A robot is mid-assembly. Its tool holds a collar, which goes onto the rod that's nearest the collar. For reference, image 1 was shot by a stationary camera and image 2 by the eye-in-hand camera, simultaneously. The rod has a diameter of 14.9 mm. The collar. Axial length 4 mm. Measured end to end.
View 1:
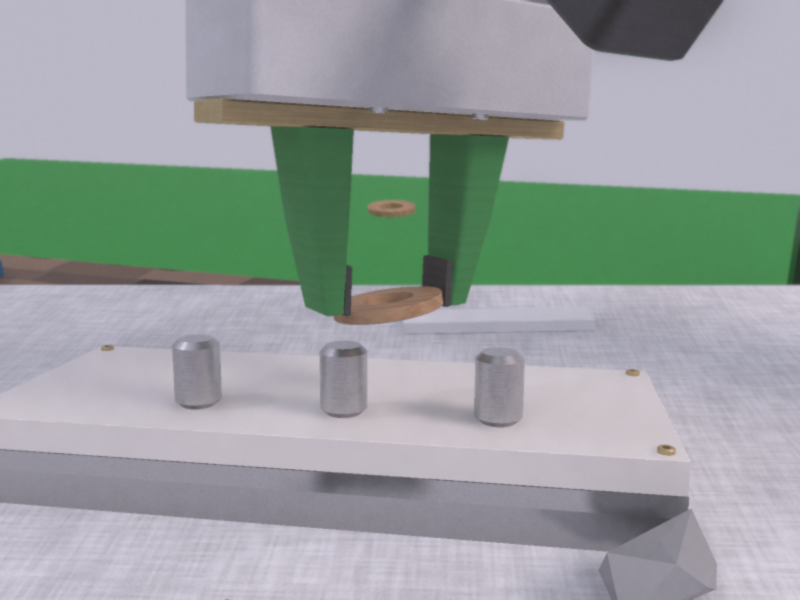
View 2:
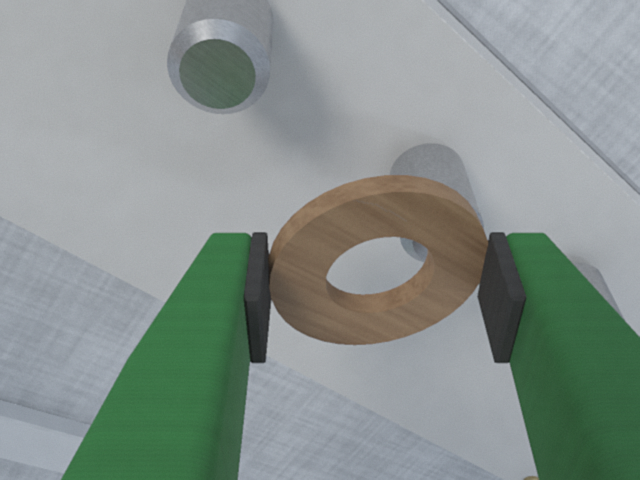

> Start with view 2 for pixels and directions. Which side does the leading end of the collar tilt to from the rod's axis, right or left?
Left
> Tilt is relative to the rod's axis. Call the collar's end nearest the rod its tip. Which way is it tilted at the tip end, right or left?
left
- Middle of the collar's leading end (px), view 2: [375, 258]
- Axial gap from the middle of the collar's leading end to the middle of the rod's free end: 10.2 mm
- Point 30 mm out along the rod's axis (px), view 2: [479, 376]
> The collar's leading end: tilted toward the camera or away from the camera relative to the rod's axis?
Toward
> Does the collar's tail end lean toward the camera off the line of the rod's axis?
No
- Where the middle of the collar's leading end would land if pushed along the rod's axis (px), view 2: [369, 218]
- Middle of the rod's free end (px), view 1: [343, 344]
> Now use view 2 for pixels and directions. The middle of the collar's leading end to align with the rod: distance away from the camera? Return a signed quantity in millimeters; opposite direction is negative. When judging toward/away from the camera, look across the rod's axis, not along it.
8.0
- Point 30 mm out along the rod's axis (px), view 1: [342, 248]
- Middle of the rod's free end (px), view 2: [443, 240]
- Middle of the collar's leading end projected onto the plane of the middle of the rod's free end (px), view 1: [388, 342]
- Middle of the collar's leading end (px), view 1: [388, 311]
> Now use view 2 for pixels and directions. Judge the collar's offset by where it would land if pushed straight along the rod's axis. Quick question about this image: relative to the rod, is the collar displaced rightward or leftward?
It's displaced leftward.
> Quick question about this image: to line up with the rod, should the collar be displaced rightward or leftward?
It should be displaced rightward.
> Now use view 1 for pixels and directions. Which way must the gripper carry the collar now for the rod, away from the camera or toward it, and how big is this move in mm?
Toward the camera, 2.1 mm.
